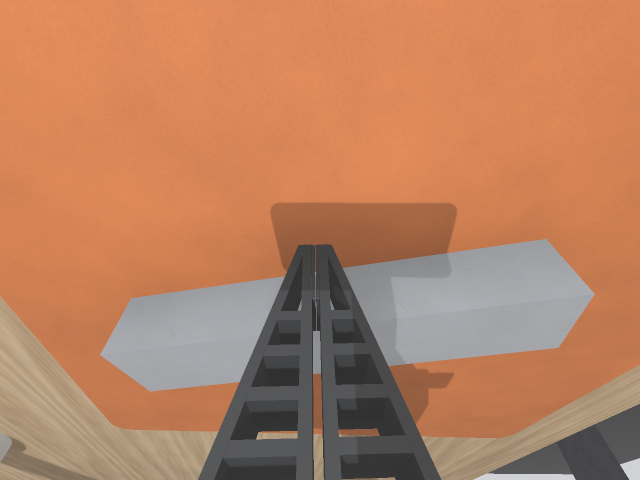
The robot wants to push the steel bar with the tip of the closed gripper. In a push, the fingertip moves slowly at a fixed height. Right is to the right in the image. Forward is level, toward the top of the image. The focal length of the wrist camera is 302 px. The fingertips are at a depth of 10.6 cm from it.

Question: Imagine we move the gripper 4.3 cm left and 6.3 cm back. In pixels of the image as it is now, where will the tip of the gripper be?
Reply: (227, 353)

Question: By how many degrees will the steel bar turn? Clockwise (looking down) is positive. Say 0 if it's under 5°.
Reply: -22
